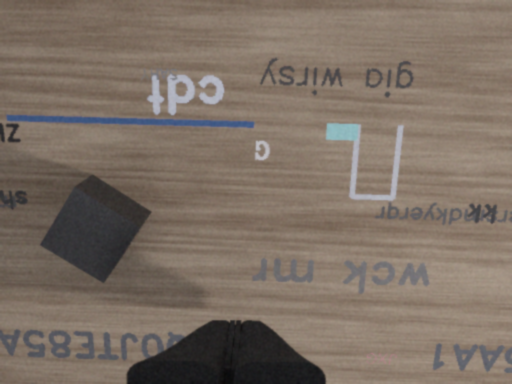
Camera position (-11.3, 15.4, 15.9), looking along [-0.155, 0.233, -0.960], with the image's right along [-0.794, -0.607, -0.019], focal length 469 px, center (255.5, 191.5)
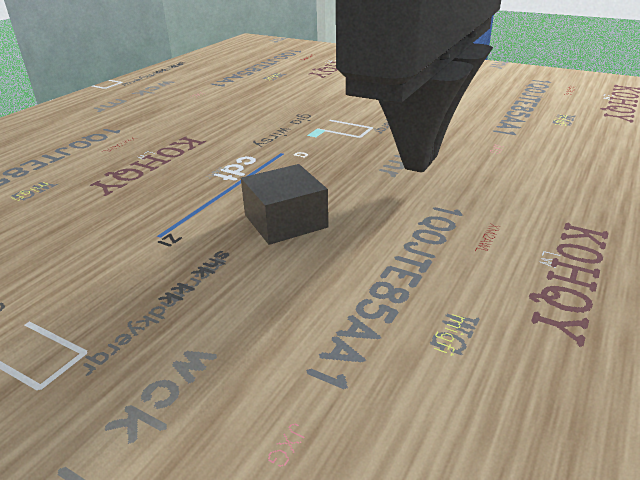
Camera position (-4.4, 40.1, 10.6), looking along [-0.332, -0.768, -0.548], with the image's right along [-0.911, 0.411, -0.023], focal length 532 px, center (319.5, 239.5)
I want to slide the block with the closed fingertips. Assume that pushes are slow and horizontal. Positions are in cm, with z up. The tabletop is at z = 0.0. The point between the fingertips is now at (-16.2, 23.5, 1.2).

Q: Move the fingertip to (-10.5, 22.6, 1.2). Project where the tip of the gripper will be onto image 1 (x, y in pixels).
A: (114, 219)

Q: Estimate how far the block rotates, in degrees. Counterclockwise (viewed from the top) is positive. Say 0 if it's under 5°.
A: 26
